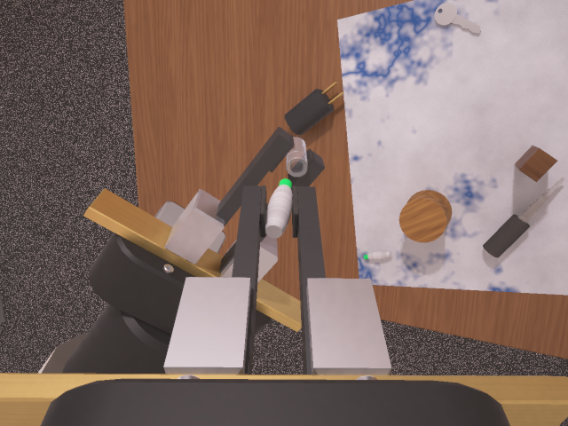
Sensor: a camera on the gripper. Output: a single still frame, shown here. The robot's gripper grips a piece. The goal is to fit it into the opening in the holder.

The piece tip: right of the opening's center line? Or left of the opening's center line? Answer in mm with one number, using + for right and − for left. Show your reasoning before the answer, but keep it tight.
Tip at (285, 183), opening at (297, 167)
Gap along the axis ≈ 10.3 mm
Pushed straight in, it lands at (285, 172)
Its miss has a component of 11.5 px left
Scale that way ≈ 2.4 px/mm
Offset = 11.5 / 2.4 = 4.8 mm
Answer: -4.8
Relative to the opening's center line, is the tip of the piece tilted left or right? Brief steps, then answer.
Tip at (285, 183)
20 mm back along its center line: (278, 214)
If it were straight, that would be at (285, 210)
The difference has a component of 7.8 px left
At about 2.8 px/mm, that's 7.8 / 2.8 = 2.8 mm
Its tail end leans asin(2.8 / 20) = 8° that way, so its tip points right
Answer: Right
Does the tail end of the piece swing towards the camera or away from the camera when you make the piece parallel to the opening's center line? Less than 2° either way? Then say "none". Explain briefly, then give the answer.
Tip at (285, 183)
20 mm back along its center line: (278, 214)
If it were straight, that would be at (285, 210)
The difference has a component of 4.8 px away from the camera
At about 2.39 px/mm, that's 4.8 / 2.39 = 2.0 mm
Its tail end leans asin(2.0 / 20) = 6° that way, so its tip points towards the camera
Answer: Towards
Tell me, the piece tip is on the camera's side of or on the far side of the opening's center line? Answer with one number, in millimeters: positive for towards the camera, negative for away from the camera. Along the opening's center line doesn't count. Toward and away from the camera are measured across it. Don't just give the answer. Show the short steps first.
Tip at (285, 183), opening at (297, 167)
Gap along the axis ≈ 10.3 mm
Pushed straight in, it lands at (285, 172)
Its miss has a component of 4.3 px away from the camera
Scale that way ≈ 2.17 px/mm
Offset = 4.3 / 2.17 = 2.0 mm
Answer: -2.0
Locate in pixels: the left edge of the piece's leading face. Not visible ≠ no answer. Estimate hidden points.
(279, 183)
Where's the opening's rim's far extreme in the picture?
(297, 173)
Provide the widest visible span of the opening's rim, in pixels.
14 px
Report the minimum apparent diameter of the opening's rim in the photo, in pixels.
12 px
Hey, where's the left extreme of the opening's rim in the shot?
(290, 167)
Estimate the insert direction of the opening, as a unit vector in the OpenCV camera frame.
[0.00, -0.53, 0.85]
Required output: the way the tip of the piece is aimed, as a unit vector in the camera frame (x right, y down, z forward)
[0.14, -0.61, 0.78]
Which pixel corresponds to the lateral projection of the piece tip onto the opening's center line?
(297, 179)
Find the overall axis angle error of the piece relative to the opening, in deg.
10°
